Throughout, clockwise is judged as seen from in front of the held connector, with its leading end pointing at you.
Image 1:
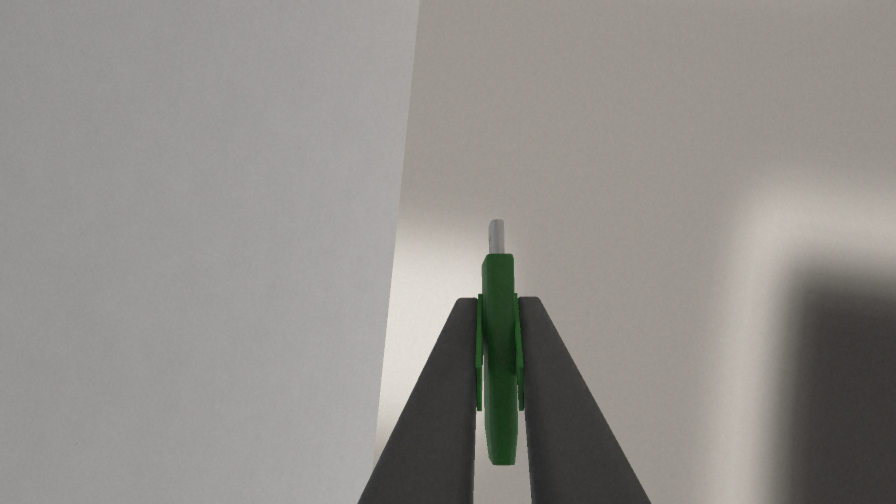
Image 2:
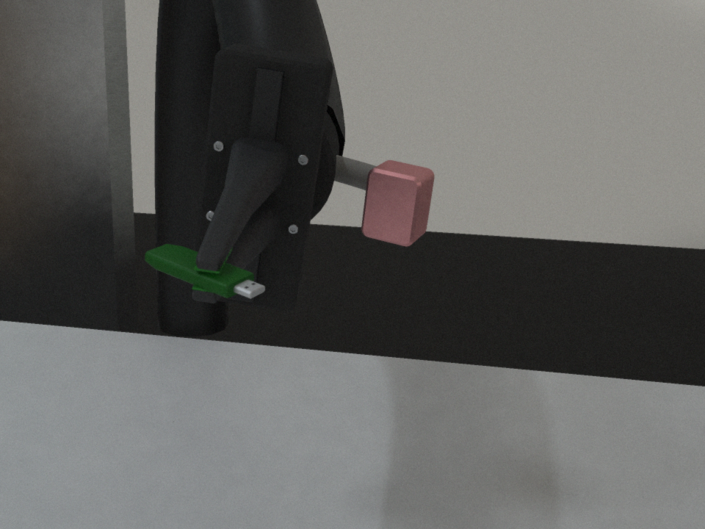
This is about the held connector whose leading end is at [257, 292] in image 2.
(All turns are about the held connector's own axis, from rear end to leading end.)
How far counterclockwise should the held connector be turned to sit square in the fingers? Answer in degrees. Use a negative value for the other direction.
-5
